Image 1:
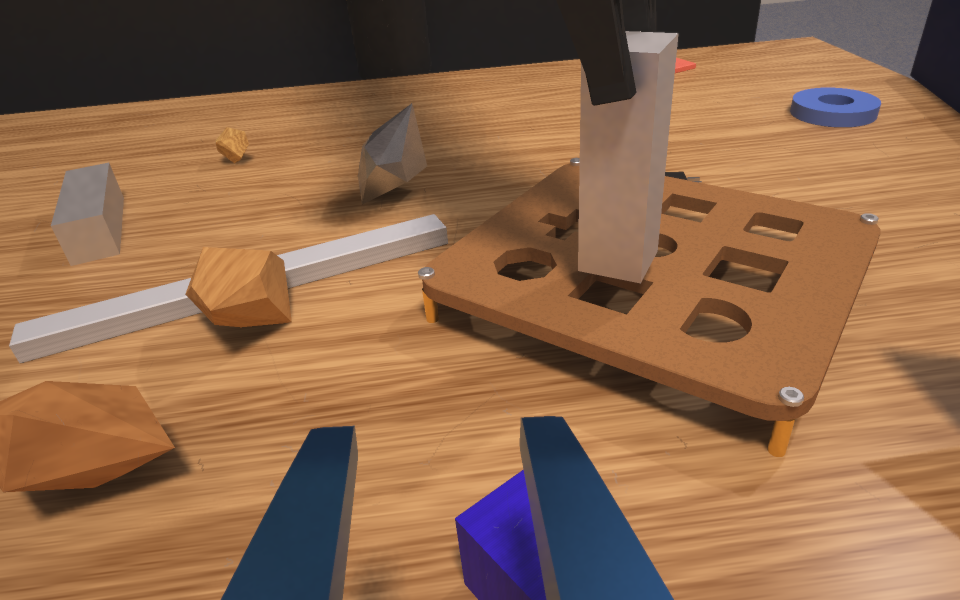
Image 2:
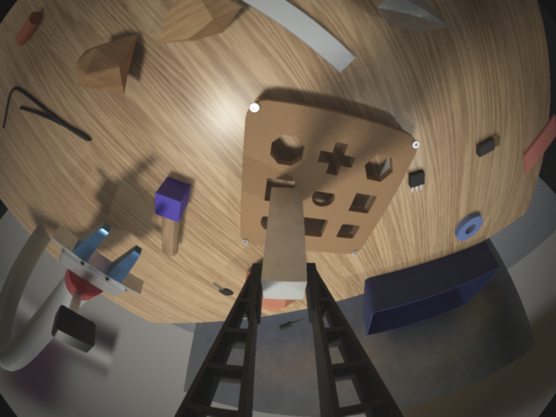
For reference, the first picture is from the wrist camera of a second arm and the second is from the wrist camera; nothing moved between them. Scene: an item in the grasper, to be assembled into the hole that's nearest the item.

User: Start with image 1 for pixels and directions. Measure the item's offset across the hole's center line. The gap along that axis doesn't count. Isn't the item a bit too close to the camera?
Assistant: No
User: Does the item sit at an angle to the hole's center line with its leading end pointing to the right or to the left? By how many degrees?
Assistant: 0 deg
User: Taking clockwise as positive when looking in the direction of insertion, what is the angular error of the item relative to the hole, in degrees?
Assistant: -8°
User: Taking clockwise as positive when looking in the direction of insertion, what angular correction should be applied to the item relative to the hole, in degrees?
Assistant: 8°
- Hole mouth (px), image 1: [610, 289]
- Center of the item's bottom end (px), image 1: [618, 261]
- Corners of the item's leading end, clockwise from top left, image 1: [598, 240], [657, 251], [640, 283], [577, 270]
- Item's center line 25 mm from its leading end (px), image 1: [622, 196]
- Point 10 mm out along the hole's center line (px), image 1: [612, 265]
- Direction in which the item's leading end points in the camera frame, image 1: [0.07, 0.82, 0.57]
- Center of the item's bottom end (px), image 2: [286, 199]
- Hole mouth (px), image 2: [279, 191]
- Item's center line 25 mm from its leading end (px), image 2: [285, 223]
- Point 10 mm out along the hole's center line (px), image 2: [279, 199]
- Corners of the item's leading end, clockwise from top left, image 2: [271, 187], [301, 188], [299, 210], [272, 209]
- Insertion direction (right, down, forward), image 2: [0.04, -0.67, 0.74]
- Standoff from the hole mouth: 0.9 cm
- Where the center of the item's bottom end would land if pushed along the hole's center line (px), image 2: [286, 192]
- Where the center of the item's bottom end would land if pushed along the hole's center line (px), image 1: [617, 281]
